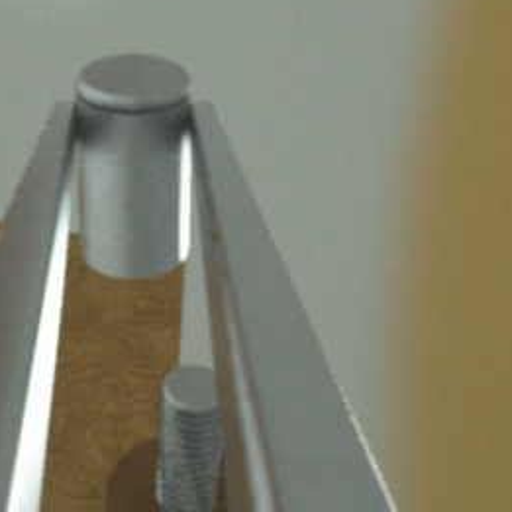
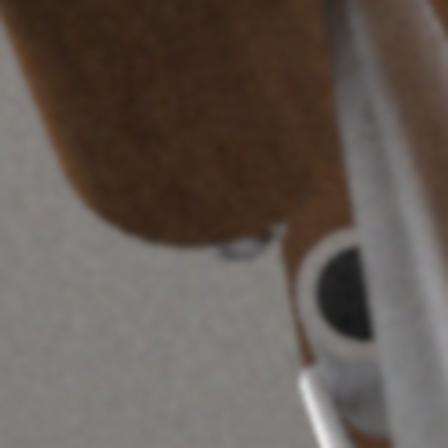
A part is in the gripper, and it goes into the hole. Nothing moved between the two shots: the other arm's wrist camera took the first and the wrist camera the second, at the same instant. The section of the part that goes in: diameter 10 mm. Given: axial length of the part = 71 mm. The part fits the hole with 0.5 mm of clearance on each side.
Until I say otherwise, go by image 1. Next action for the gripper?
Move the part 9.5 mm to the left and 1.8 mm toward the viewer. Then push it straight in.
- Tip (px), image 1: (194, 385)
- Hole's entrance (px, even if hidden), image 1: (133, 245)
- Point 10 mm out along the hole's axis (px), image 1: (133, 303)
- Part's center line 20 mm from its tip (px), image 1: (187, 481)
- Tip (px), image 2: (238, 216)
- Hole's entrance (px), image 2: (364, 292)
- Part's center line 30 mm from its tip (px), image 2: (188, 64)
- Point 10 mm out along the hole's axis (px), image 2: (353, 256)
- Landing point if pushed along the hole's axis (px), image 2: (280, 317)
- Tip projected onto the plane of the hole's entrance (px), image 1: (199, 240)
